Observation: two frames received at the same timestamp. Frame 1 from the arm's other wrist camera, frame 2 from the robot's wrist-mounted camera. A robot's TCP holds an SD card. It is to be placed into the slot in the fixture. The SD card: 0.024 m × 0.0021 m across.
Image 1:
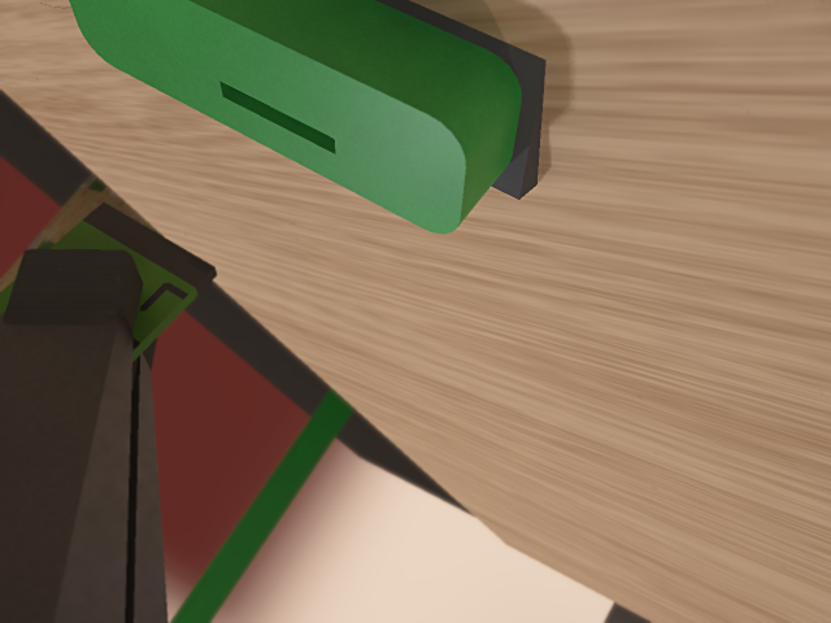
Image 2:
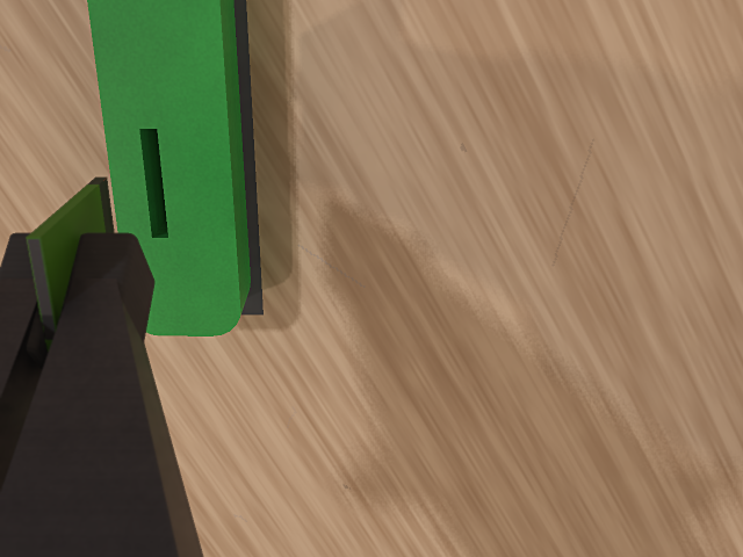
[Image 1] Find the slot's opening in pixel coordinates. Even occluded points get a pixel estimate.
(276, 117)
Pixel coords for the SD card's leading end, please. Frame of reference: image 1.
(159, 237)
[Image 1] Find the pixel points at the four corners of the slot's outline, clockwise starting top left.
(219, 80), (334, 138), (335, 154), (222, 96)
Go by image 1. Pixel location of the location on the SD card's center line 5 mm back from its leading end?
(138, 257)
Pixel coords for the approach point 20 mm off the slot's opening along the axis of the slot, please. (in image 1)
(203, 186)
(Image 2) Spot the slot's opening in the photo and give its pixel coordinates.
(154, 185)
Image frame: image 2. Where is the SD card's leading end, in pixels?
(110, 237)
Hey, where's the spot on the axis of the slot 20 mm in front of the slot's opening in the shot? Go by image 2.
(129, 213)
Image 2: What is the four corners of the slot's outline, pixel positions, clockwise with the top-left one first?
(139, 128), (157, 128), (168, 238), (151, 238)
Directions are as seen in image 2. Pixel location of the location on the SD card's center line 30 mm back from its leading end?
(51, 305)
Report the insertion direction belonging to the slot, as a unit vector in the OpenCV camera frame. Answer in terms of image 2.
[-0.01, -0.40, 0.92]
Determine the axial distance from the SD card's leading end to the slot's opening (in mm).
31.9 mm
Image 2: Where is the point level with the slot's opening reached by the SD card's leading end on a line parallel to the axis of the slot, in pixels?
(152, 188)
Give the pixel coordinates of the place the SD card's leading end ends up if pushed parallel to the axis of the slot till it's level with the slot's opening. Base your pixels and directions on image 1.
(281, 121)
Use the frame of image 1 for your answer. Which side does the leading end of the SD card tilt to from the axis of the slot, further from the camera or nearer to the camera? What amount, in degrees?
0 deg
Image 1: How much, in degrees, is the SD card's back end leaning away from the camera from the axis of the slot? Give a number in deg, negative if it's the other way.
0
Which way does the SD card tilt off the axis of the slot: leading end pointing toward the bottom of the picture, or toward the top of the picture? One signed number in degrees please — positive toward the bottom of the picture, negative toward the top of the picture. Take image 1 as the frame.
0
